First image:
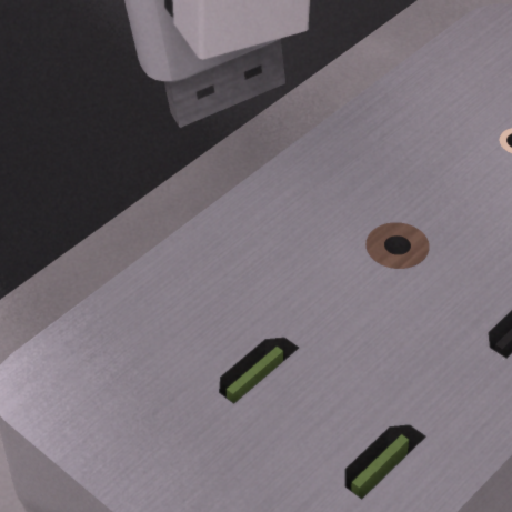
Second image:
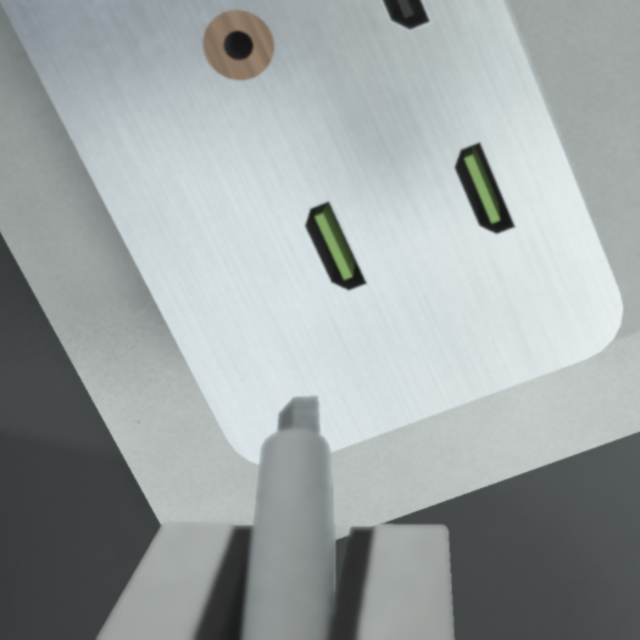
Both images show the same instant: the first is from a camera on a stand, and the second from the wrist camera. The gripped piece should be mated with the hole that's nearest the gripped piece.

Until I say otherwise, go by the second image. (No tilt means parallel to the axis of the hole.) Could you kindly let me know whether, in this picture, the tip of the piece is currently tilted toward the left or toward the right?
The tip is tilted toward the left.
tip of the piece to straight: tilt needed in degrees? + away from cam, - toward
+5.9°
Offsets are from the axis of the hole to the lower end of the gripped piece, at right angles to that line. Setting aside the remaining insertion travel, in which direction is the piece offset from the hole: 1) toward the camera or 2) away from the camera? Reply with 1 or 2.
2
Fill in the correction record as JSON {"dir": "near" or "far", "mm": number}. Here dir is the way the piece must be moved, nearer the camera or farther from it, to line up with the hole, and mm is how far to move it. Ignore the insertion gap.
{"dir": "near", "mm": 3}
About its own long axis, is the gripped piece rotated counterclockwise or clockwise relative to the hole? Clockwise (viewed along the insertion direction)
clockwise
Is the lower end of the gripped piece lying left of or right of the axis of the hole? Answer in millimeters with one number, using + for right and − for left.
2
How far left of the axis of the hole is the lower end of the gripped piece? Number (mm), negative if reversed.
-2
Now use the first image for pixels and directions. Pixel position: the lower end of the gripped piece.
(225, 94)
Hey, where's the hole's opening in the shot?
(255, 366)
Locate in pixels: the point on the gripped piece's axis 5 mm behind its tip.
(220, 65)
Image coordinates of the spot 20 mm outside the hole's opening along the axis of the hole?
(253, 277)
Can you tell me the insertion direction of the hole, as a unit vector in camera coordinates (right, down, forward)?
[0.00, 0.68, 0.74]
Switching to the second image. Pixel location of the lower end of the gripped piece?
(301, 447)
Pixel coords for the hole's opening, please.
(333, 248)
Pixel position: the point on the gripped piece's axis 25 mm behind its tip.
(293, 601)
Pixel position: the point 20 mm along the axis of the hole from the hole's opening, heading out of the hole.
(320, 298)
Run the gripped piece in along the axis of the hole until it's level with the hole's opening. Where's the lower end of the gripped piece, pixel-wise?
(342, 270)
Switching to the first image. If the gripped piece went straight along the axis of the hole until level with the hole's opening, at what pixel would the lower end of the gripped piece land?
(236, 381)
